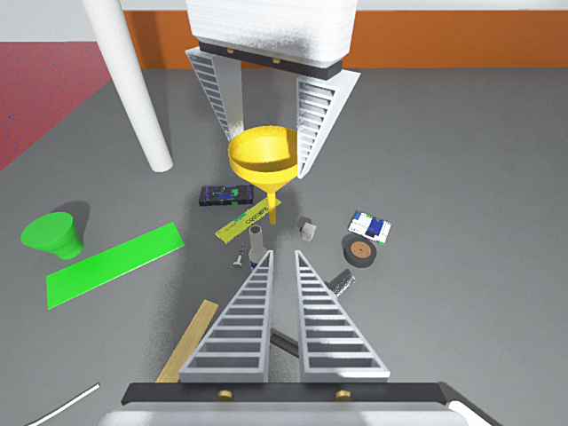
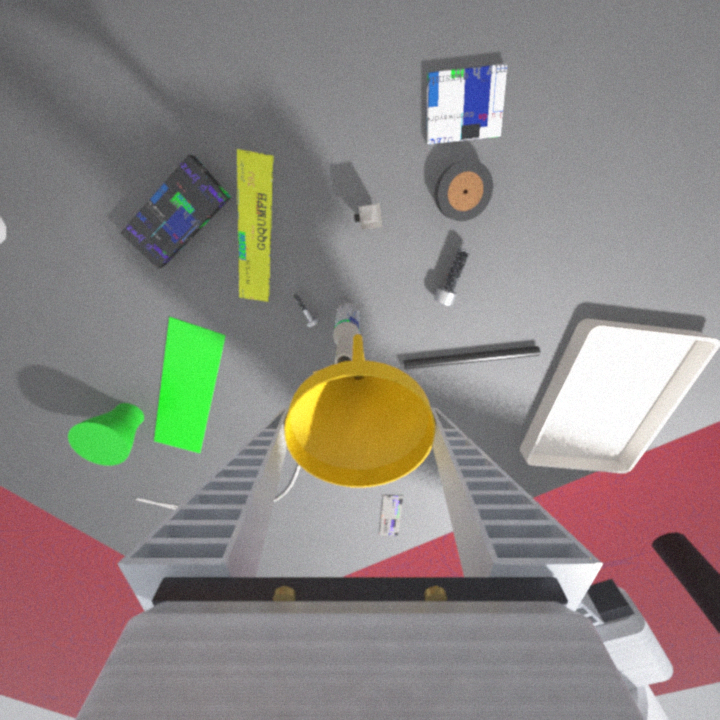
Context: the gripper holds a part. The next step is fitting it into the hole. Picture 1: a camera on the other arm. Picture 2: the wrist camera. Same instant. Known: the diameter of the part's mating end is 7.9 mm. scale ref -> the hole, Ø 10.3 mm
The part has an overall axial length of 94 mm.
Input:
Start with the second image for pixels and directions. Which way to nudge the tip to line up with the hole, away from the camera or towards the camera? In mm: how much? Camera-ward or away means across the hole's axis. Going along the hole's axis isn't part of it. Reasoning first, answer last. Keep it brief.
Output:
The second image: tip at [357, 338], hole at [344, 362]
The first image: tip at [272, 222], hole at [255, 229]
Let g be the gap along the axis, d the offset away from the second image's camera, and s the offset to the right in the second image
s ≈ 8.4 mm
In the second image it looks -16.7 mm out along the axis: 0.48 g + 0.88 d - 0.03 s = -16.7
In the first image it looks 5.3 mm out along the axis: 0.64 g - 0.52 d - 0.57 s = 5.3
Solving: g = 0.4 mm, d = -18.9 mm
Answer: Away, 18.9 mm

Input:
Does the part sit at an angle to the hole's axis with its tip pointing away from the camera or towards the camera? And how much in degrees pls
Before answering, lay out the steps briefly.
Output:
If it were straight, the part would be seen about 24° from end-on
It's seen about 26° from end-on
Its back end leans 26 - 24 = 2° away from the camera, so its tip points towards the camera
Answer: Towards, 2°

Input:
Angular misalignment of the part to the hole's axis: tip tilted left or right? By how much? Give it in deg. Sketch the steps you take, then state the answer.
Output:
Tip at [357, 338]
50 mm back along its center line: [358, 379]
If it were straight, that would be at [357, 376]
The difference has a component of 1.3 px right
At about 1.87 px/mm, that's 1.3 / 1.87 = 0.7 mm
Its back end leans asin(0.7 / 50) = 1° that way, so its tip points left
Answer: Left, 1°
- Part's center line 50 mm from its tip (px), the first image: [270, 187]
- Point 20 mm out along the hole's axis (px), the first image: [253, 216]
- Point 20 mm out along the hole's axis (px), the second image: [343, 377]
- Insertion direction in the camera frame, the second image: [0.00, -0.47, 0.88]
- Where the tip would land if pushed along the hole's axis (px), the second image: [357, 338]
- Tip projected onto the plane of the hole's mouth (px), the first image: [272, 222]

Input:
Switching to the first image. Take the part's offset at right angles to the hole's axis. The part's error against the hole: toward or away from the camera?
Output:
Away

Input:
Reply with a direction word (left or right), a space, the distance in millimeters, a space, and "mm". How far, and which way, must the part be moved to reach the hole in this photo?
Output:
left 19.1 mm
